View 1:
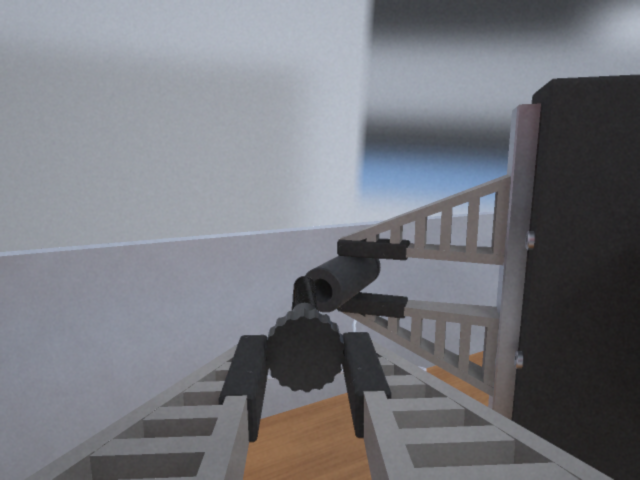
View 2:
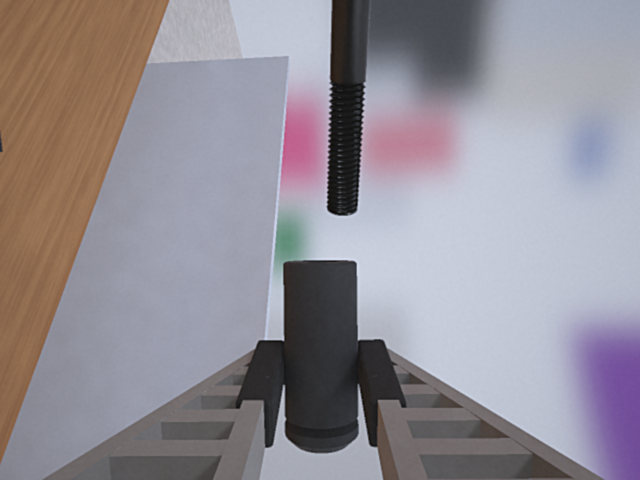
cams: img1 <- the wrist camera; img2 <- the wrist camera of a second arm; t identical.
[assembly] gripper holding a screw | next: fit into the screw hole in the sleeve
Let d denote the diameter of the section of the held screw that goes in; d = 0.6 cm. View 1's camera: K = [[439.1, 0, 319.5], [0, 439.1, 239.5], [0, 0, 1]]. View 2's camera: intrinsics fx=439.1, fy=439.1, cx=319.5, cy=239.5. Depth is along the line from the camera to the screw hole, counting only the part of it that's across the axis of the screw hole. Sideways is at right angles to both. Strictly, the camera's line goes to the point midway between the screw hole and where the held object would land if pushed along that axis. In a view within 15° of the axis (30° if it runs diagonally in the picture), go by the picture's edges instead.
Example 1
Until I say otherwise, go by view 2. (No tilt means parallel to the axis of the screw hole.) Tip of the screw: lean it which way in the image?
Right
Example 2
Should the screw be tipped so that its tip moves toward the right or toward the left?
Its tip should move toward the right.
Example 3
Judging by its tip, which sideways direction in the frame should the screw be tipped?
Right
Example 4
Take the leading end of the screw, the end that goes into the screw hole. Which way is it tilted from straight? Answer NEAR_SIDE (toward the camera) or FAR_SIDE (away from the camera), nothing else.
FAR_SIDE
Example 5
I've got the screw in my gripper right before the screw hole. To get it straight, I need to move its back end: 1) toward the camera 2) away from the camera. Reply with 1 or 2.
2
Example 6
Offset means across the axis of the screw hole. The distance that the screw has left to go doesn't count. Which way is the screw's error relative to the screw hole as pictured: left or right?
Right
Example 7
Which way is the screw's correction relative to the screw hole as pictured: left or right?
Left
